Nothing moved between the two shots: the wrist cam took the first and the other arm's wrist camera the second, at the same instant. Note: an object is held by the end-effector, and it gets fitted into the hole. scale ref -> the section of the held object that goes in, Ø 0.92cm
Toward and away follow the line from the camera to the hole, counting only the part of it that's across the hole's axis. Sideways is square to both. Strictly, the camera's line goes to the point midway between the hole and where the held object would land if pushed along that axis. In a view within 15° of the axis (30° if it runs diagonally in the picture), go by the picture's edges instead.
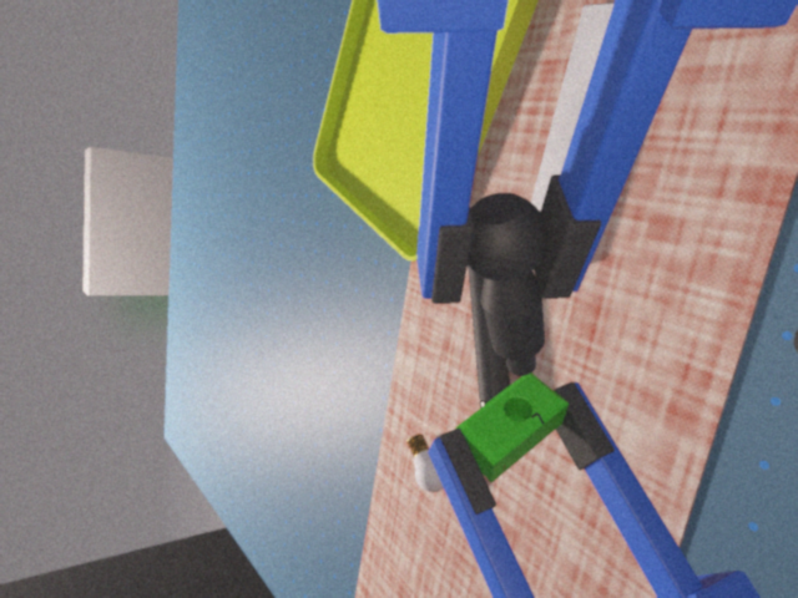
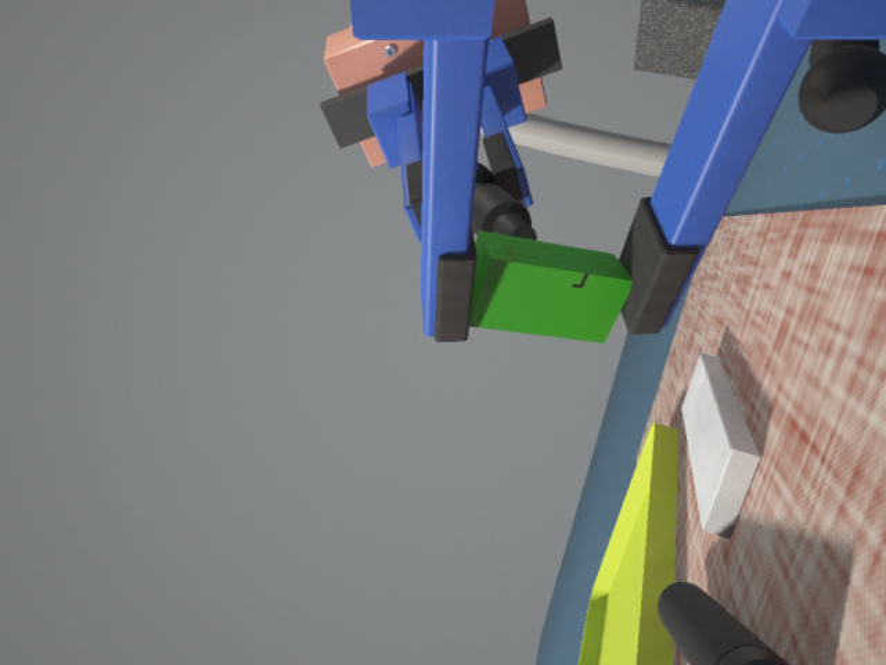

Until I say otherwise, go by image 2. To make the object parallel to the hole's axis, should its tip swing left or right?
Left
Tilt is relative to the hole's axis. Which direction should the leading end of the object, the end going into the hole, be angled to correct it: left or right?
left
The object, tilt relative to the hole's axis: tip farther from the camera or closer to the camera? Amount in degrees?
3 degrees closer
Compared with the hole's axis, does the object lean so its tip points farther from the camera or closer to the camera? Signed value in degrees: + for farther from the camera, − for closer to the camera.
-3
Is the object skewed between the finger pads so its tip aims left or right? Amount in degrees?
15 degrees right
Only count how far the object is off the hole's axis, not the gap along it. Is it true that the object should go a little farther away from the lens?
No
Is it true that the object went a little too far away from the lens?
Yes
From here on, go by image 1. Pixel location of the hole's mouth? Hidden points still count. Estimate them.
(518, 408)
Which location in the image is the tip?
(521, 365)
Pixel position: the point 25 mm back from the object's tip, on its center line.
(513, 311)
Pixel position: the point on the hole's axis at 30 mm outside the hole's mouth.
(526, 356)
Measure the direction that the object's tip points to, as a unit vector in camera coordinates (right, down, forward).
[0.24, 0.71, 0.66]
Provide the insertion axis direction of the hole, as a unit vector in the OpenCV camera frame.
[0.07, 0.68, 0.73]
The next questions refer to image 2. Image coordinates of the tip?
(522, 240)
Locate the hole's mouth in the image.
(540, 270)
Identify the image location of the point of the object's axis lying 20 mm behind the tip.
(498, 219)
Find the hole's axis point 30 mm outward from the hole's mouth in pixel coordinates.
(512, 219)
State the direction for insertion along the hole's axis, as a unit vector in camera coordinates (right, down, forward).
[0.15, 0.58, -0.80]
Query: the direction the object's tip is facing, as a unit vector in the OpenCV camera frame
[0.28, 0.46, -0.84]
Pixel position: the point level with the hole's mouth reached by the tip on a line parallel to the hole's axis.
(543, 278)
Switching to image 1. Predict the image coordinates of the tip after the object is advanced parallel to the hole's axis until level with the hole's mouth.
(516, 401)
